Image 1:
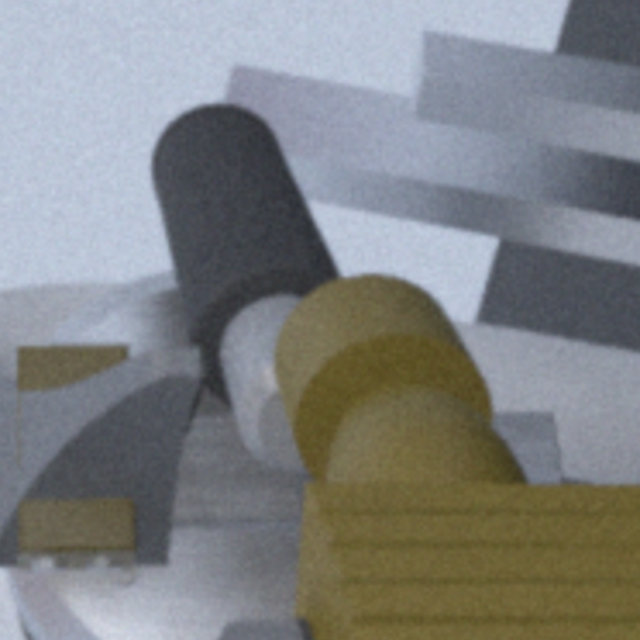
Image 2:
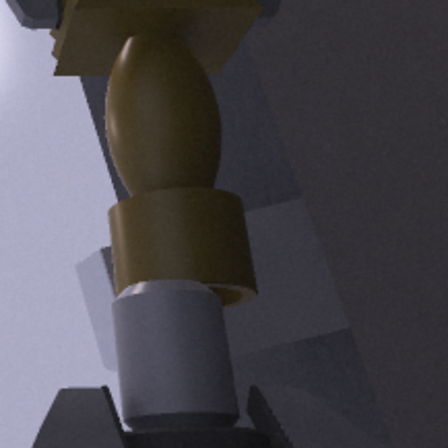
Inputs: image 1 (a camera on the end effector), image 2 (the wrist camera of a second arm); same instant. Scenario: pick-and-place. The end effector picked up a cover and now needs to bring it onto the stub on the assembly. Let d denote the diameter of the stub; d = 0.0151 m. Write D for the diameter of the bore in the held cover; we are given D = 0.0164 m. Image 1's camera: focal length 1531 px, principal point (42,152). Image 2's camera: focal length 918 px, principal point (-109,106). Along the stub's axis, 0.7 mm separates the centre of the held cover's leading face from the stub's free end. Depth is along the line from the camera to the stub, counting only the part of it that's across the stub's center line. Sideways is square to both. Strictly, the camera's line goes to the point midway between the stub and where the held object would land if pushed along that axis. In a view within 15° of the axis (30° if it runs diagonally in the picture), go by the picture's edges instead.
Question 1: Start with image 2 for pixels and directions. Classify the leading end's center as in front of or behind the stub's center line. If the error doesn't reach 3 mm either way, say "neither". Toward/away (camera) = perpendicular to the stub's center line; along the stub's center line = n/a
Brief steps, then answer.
Image 2: leading end at (186,299), stub at (163,289)
Image 1: leading end at (364,356), stub at (306,422)
Let g be the gap along the axis, d the offset away from image 2's camera, and s the offset to the right in image 2
s ≈ 3.0 mm
In image 2 it looks -1.8 mm out along the axis: 0.97 g - 0.24 d = -1.8
In image 1 it looks 8.5 mm across the axis (right is positive): 0.6 d + 0.8 s = 8.5
Solving: g = 0.7 mm, d = 10.2 mm
So: Behind

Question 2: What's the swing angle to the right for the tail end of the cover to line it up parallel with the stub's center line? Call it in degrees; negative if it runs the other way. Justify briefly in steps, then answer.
Leading end at (186,299)
50 mm back along its center line: (147,15)
If it were straight, that would be at (146,18)
The difference has a component of 1.7 px to the right
At about 5.95 px/mm, that's 1.7 / 5.95 = 0.3 mm
Its tail end leans asin(0.3 / 50) = 0° that way
So: 0

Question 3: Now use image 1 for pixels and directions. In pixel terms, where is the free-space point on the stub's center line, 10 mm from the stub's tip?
(322,469)

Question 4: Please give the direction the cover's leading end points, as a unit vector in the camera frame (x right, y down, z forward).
[-0.01, -0.35, 0.94]

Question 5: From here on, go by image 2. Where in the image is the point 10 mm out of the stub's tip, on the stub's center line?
(154,222)

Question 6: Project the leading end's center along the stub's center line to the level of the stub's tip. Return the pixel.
(187,304)

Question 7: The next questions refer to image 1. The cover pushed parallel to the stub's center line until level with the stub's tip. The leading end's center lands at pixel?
(362,353)
